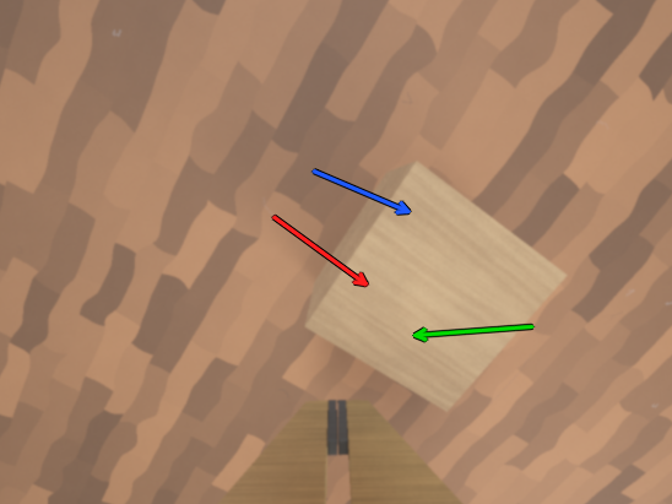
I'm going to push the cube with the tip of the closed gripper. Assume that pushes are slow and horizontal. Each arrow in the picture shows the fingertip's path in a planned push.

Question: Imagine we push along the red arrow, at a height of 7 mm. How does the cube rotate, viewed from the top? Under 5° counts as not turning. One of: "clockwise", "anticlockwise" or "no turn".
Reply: anticlockwise
